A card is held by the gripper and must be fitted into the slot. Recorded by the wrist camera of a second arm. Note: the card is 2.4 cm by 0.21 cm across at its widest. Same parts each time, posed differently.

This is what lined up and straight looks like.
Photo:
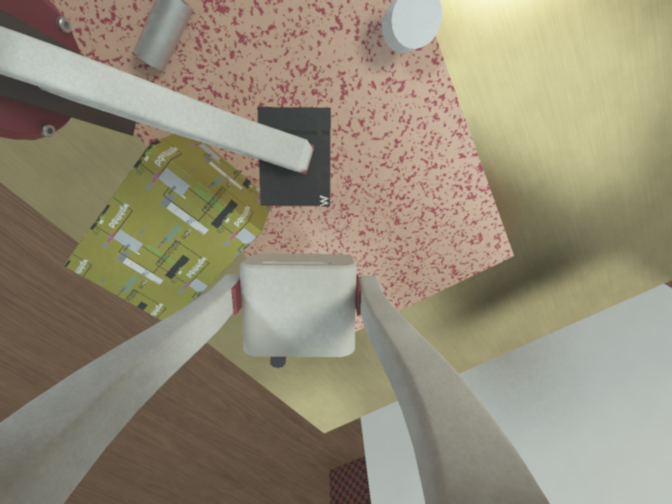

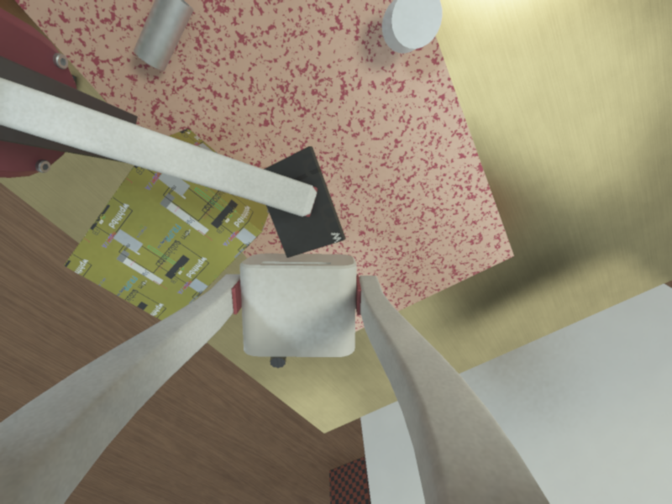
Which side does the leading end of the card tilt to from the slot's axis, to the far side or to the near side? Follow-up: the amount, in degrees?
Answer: near side, 4°
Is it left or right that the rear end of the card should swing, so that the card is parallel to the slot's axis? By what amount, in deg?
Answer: right, 20°
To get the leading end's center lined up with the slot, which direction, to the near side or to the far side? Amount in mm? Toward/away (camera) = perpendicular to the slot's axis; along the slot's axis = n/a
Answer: far side, 3 mm
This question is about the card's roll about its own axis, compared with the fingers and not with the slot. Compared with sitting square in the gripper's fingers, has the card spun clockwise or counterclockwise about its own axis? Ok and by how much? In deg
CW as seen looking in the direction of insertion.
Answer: clockwise, 26°
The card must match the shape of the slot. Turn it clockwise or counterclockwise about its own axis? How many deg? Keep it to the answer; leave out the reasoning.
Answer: counterclockwise, 24°
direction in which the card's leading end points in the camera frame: [0.34, 0.93, 0.13]
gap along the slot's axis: 5 mm

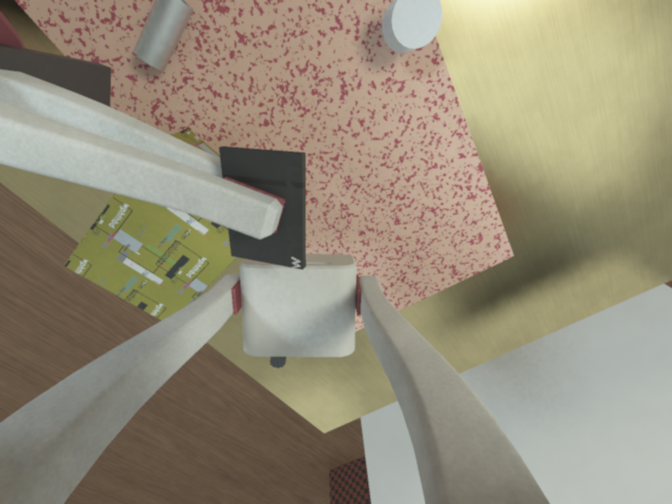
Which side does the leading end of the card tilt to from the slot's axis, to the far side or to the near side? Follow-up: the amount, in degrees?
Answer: far side, 14°
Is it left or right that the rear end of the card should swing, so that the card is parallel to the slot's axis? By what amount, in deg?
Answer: right, 1°
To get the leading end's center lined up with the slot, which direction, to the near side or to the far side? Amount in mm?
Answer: far side, 17 mm
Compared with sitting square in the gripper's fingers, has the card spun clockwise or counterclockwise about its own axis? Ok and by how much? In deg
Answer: clockwise, 12°
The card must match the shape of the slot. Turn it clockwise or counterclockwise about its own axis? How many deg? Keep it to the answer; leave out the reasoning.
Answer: counterclockwise, 18°
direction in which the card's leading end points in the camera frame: [-0.04, 0.91, 0.40]
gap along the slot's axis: 4 mm
